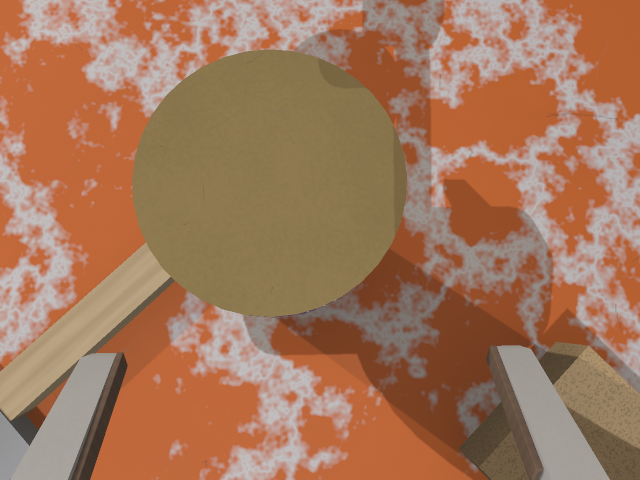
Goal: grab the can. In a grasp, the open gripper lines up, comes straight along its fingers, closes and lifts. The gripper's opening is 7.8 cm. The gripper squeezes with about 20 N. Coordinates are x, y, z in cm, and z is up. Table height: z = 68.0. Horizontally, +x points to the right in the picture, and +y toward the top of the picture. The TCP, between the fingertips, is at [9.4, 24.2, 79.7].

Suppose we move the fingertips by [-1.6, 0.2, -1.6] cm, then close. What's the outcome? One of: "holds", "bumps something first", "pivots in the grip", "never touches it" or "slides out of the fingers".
never touches it

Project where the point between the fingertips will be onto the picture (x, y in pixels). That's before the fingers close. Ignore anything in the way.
[242, 340]
